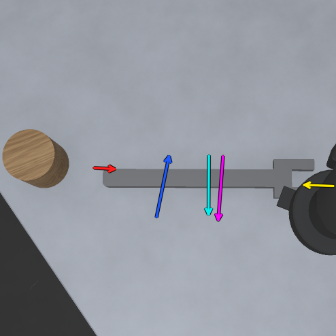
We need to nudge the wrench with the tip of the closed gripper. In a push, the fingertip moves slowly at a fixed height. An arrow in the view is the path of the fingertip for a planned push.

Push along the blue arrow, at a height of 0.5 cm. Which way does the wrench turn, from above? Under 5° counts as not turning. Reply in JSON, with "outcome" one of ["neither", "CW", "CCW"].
{"outcome": "CW"}
